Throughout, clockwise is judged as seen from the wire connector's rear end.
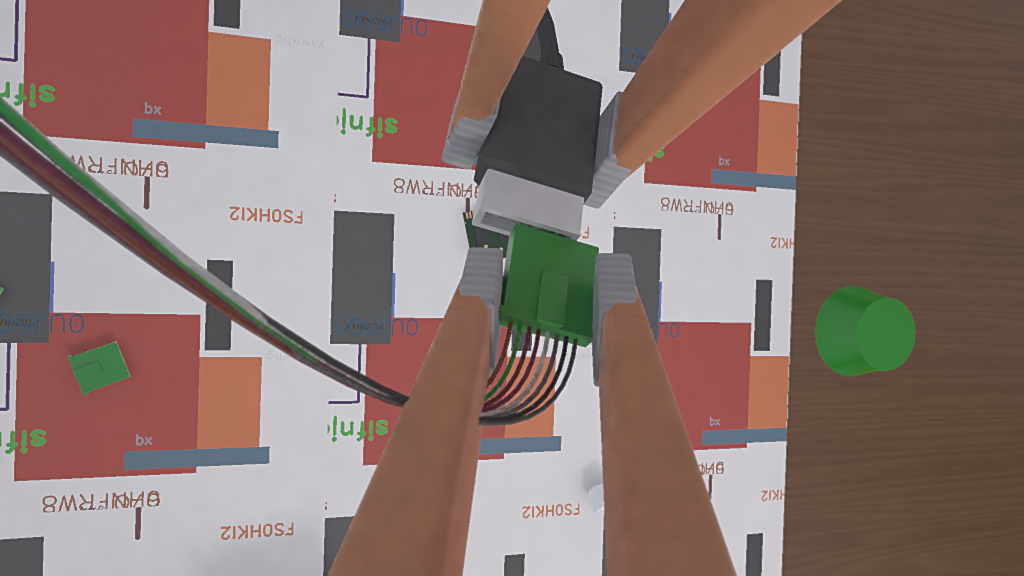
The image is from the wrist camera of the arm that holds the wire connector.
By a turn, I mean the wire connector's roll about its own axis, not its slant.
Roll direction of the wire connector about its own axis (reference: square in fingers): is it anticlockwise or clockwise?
clockwise
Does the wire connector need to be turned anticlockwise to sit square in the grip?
yes
